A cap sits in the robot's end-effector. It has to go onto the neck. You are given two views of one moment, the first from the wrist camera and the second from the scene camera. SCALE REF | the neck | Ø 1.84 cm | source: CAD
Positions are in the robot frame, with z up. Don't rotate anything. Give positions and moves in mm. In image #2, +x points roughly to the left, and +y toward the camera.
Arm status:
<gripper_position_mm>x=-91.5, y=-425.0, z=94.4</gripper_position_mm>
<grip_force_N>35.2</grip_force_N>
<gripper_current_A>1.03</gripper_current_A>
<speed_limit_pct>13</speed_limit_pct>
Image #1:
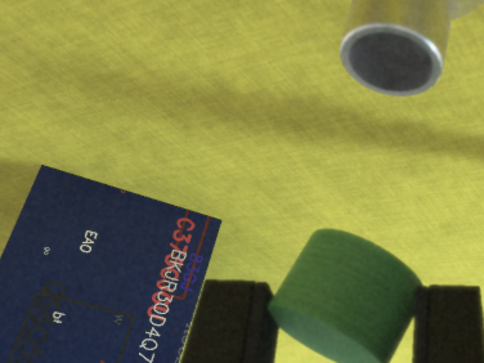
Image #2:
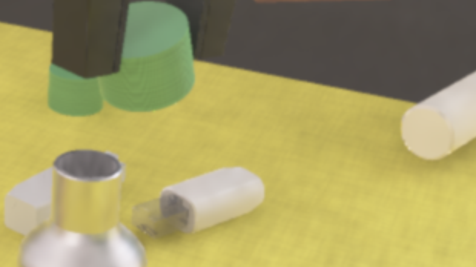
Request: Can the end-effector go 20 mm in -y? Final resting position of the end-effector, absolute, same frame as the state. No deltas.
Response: x=-91.5, y=-445.0, z=94.4
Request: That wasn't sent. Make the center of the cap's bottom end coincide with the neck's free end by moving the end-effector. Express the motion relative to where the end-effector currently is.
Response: x=12.0, y=-15.4, z=-30.3
